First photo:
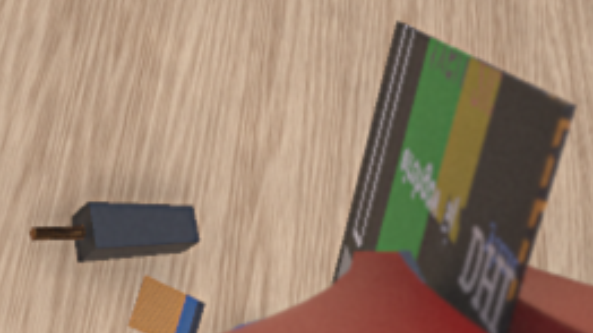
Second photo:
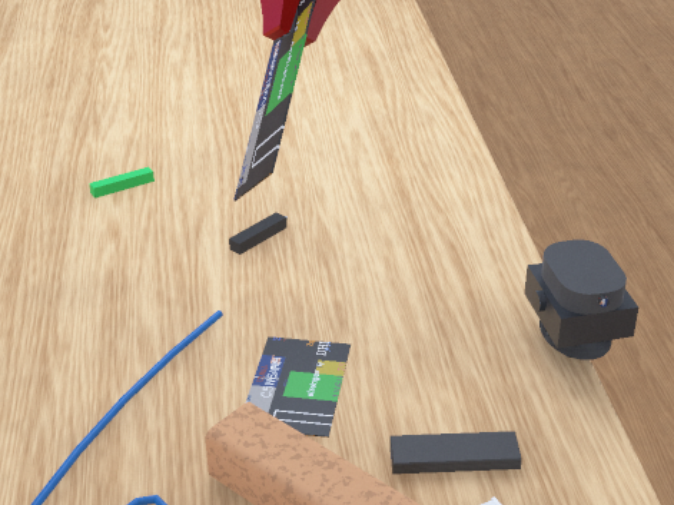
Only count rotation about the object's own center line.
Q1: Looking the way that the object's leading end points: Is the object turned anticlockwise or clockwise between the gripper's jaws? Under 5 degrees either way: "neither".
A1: Clockwise
